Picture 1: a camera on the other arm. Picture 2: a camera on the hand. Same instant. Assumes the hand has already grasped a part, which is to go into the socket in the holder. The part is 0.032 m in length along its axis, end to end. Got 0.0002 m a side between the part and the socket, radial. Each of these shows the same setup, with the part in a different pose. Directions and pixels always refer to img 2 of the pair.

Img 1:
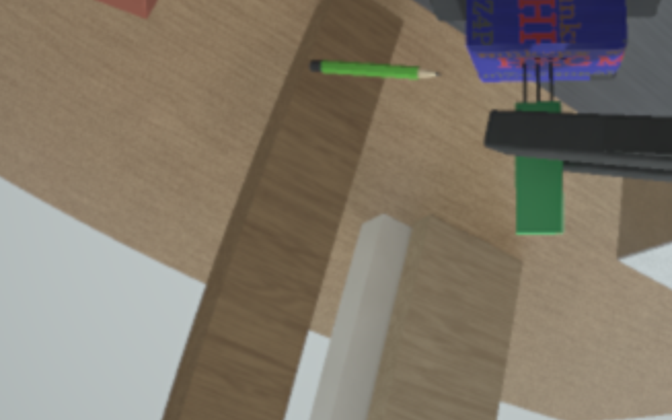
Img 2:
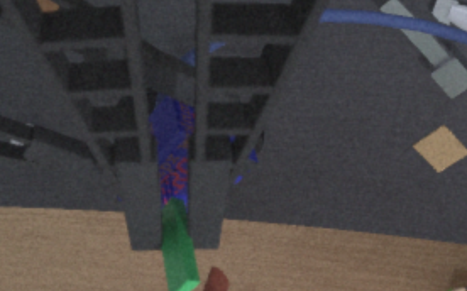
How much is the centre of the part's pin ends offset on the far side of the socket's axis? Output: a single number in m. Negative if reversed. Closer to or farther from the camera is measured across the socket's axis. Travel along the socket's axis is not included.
0.0018
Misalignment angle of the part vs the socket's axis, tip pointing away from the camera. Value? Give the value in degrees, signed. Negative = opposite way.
-1
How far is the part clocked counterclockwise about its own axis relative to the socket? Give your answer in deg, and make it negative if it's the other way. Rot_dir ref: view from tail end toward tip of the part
6
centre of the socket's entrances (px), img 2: (170, 176)
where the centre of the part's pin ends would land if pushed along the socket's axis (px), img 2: (164, 181)

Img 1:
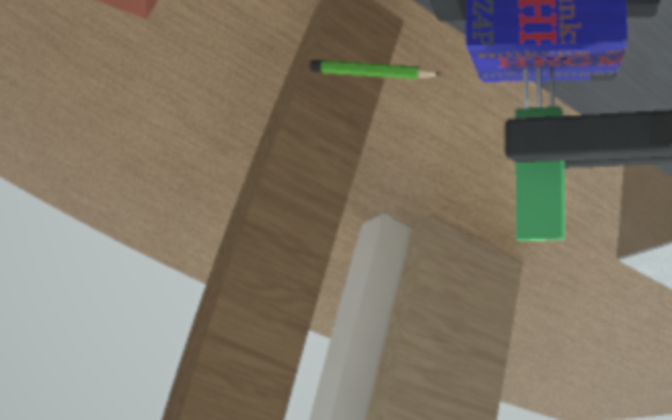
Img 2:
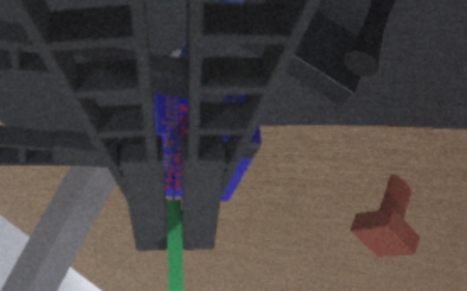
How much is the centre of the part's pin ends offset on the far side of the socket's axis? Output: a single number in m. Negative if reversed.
0.0023
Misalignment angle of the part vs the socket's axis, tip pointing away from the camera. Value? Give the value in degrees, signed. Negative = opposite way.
0
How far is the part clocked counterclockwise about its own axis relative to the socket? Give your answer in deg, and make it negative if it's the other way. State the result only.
11
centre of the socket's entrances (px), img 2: (174, 169)
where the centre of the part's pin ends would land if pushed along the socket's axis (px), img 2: (173, 174)

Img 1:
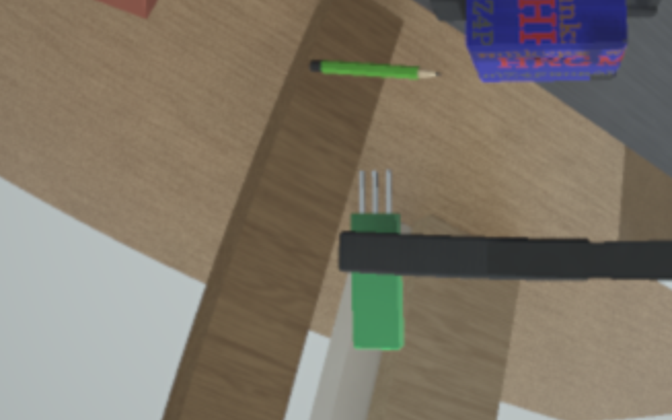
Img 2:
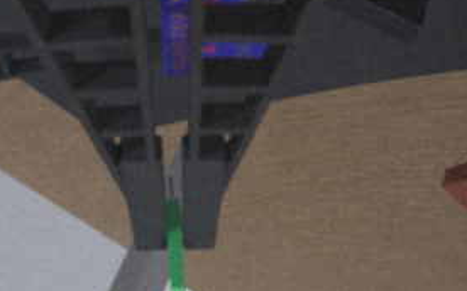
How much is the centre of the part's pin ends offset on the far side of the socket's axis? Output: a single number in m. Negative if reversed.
0.0320
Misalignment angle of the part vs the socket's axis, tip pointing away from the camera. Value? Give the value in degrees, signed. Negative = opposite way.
1
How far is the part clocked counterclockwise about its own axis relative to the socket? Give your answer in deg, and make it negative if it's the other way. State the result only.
2
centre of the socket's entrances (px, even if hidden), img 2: (191, 33)
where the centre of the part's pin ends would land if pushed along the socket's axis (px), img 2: (169, 115)

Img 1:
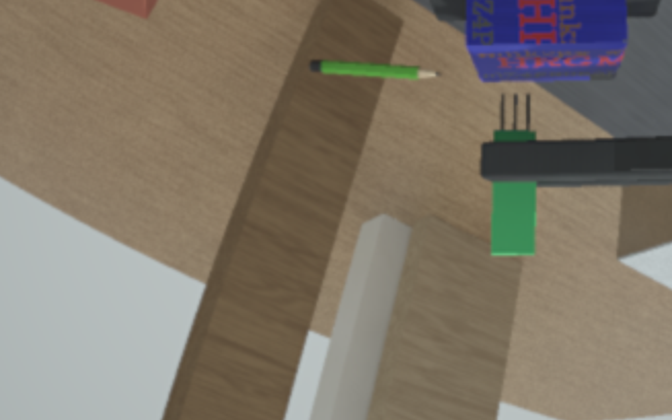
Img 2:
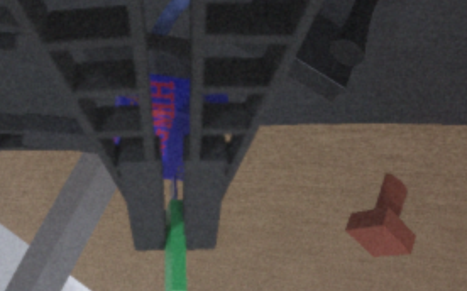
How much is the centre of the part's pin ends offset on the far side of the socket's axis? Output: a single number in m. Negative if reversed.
0.0086
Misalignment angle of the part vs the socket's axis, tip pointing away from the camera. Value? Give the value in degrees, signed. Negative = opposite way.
-1
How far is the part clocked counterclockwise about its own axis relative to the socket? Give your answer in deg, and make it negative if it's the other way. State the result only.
-1
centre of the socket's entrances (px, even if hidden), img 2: (142, 147)
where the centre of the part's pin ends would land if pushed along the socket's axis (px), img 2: (172, 165)
